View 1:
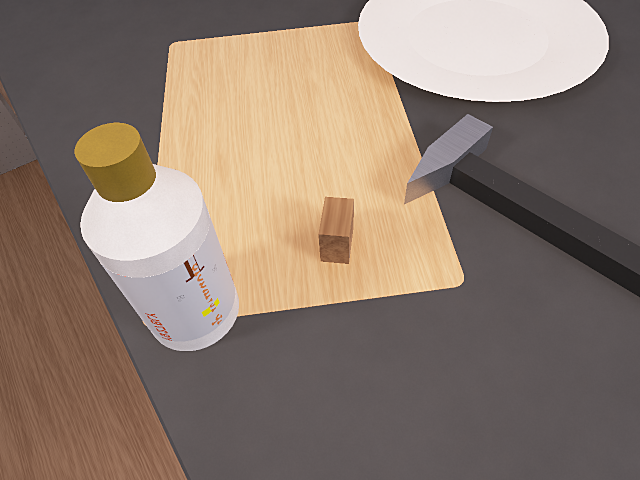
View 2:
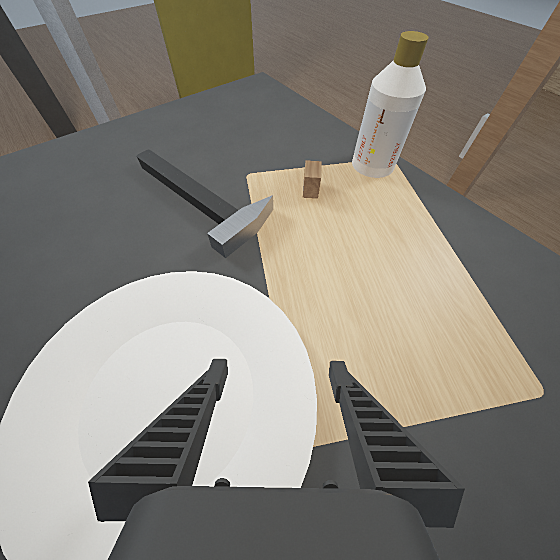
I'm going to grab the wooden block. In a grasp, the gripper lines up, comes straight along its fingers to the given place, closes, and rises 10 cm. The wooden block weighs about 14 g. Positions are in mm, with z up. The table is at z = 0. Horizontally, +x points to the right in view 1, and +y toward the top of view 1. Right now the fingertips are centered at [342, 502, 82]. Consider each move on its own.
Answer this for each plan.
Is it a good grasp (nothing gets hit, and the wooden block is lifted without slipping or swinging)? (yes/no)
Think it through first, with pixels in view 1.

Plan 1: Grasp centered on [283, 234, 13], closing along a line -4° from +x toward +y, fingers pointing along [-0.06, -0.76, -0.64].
Open fingertips: [293, 238] and [381, 241]
Their height above the table: 13 mm
Way in: clear.
The fingers overlap it by 31 mm from their tips.
Width at the pads: 21 mm
Once gripped, the pads press on it head-on.
Weight: about 14 g
Center of mass: [337, 230]
The pads can hold that.
Answer: yes

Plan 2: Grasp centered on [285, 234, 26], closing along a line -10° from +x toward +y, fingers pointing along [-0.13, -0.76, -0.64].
Open fingertips: [295, 224] and [385, 234]
Their height above the table: 26 mm
Way in: clear.
The fingers overlap it by 17 mm from their tips.
Width at the pads: 20 mm
Once gripped, the pads press on it head-on.
Weight: about 14 g
Center of mass: [337, 230]
The pads can hold that.
Answer: yes

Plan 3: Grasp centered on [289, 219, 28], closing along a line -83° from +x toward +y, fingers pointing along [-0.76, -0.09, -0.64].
Open fingertips: [340, 208] and [354, 284]
Their height above the table: 28 mm
Way in: a finger hits the wooden block at [353, 198].
Answer: no

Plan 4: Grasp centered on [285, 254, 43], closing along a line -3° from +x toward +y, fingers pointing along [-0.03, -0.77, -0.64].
Open fingertips: [292, 190] and [385, 191]
Their height above the table: 43 mm
Way in: clear.
Between the pads: nothing. They close 11 mm short of it.
Answer: no

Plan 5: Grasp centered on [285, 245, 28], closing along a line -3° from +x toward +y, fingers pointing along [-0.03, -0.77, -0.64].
Open fingertips: [294, 215] and [384, 216]
Their height above the table: 28 mm
Way in: clear.
The fingers overlap it by 13 mm from their tips.
Width at the pads: 21 mm
Once gripped, the pads press on it head-on.
Weight: about 14 g
Center of mass: [337, 230]
The pads can hold that.
Answer: yes

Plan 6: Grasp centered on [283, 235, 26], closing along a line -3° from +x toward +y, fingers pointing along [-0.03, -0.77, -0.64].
Open fingertips: [292, 227] and [383, 228]
Their height above the table: 26 mm
Way in: clear.
The fingers overlap it by 16 mm from their tips.
Width at the pads: 21 mm
Once gripped, the pads press on it head-on.
Weight: about 14 g
Center of mass: [337, 230]
The pads can hold that.
Answer: yes
